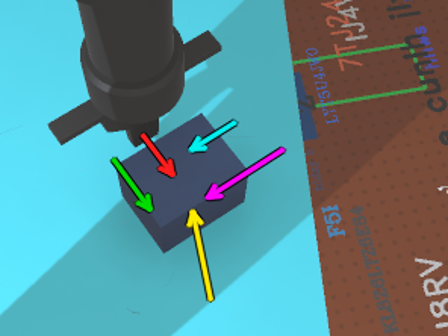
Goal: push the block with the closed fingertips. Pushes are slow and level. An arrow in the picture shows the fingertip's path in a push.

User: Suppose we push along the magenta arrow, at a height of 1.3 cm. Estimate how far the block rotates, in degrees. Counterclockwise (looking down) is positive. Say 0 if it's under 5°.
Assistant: -22
